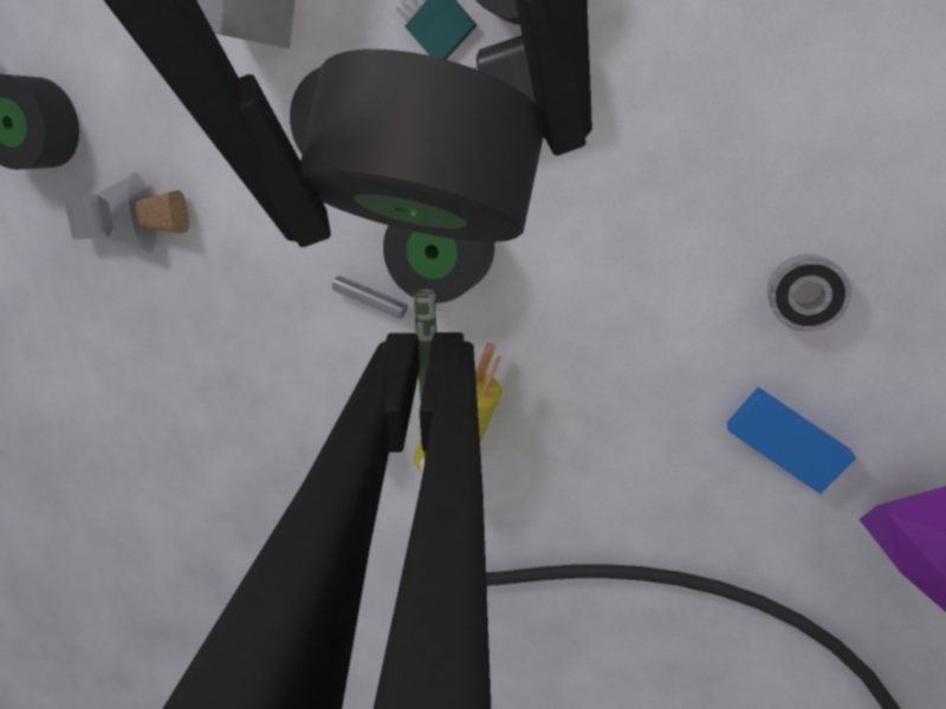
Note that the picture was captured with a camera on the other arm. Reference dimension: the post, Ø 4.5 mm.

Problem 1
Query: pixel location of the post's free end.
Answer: x=423, y=293
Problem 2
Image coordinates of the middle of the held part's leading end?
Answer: x=410, y=212
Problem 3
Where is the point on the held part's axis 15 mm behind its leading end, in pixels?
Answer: x=426, y=137
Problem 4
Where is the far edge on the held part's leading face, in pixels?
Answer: x=399, y=229
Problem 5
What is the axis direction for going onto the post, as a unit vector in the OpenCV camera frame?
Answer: [0.03, 0.89, 0.45]
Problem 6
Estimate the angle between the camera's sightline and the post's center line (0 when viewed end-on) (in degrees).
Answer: 68
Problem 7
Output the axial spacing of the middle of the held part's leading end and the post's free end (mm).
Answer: 17
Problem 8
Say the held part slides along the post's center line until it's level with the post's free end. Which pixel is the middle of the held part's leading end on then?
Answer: x=416, y=295
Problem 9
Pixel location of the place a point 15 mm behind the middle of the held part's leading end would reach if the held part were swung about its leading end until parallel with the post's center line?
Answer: x=405, y=133
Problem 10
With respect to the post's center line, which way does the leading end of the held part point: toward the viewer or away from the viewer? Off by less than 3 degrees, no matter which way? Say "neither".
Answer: Toward
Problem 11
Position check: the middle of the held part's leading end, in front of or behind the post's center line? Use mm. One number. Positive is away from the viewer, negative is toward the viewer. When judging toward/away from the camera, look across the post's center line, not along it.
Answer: -1
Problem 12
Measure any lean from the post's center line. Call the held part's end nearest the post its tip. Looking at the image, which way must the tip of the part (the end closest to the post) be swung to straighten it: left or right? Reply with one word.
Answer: right
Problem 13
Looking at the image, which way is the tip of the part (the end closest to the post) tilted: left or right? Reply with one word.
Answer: left
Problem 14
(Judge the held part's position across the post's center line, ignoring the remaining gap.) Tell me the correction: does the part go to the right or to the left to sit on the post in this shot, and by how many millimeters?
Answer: To the right, 2 millimeters
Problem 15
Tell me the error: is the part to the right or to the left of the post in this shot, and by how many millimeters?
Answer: To the left, 2 millimeters
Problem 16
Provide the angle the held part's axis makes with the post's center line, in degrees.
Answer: 31
